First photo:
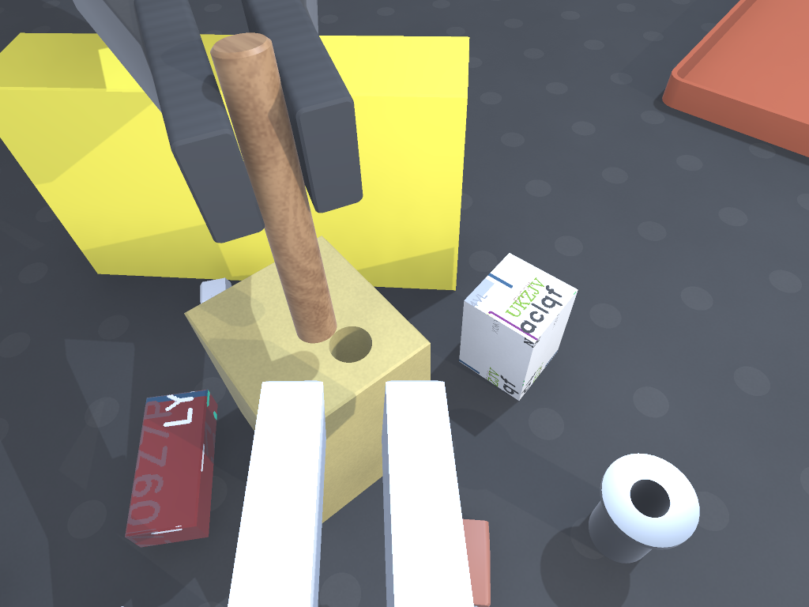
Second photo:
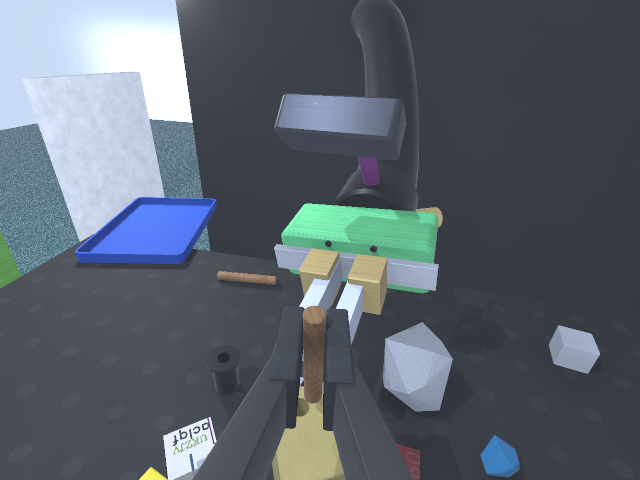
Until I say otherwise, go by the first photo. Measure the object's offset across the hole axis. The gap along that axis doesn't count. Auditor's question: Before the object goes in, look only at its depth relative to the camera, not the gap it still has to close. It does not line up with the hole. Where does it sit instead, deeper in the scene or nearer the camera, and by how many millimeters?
Nearer the camera, 1 mm
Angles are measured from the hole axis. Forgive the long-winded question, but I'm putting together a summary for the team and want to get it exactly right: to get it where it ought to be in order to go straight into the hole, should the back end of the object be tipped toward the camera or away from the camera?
Toward
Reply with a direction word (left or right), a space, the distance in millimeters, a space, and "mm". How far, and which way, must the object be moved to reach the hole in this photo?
right 7 mm
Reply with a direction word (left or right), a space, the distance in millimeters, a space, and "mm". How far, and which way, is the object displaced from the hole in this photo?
left 7 mm
